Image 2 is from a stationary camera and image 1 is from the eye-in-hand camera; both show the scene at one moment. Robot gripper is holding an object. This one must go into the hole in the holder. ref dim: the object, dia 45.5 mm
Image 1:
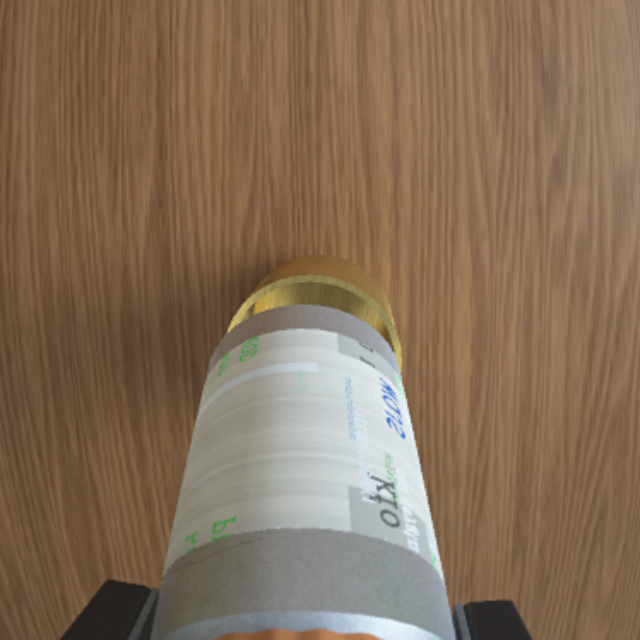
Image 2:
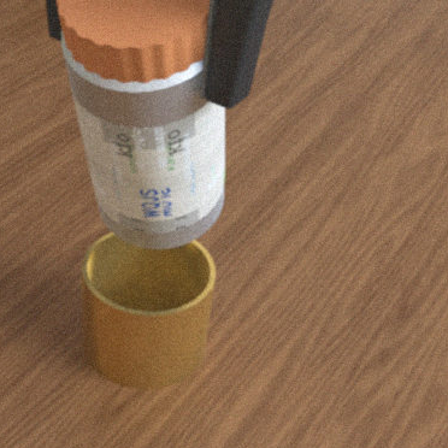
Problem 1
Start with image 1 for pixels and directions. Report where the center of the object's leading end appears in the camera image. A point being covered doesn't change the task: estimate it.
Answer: (304, 381)

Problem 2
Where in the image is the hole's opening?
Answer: (311, 362)

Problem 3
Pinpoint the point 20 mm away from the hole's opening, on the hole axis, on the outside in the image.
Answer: (306, 385)

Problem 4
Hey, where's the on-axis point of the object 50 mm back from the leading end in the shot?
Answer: (303, 545)

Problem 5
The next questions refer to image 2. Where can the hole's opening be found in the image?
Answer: (148, 267)

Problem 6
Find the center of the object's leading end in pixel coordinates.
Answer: (160, 199)

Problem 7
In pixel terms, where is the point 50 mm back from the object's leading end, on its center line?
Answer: (150, 102)

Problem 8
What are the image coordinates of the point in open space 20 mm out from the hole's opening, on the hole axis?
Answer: (151, 227)

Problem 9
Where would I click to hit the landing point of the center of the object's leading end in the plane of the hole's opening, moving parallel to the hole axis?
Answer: (156, 261)

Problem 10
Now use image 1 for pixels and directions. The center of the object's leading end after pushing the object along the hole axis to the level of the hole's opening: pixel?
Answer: (312, 346)

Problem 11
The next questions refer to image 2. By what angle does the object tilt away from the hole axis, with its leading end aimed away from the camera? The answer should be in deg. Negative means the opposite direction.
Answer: 17

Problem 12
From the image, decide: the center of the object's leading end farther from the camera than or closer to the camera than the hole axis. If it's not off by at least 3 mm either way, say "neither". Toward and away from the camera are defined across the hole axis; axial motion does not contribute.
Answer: Farther

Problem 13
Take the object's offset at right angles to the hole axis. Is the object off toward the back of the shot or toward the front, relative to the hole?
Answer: Toward the back

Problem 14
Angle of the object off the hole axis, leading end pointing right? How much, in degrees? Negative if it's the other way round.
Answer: 6

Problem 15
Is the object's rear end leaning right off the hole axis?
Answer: No
